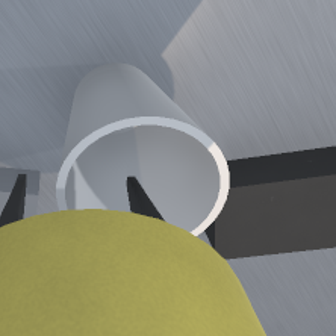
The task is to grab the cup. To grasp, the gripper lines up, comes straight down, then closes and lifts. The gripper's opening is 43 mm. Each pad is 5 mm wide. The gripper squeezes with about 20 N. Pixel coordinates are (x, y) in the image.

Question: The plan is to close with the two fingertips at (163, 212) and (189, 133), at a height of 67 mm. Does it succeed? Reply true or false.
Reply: false
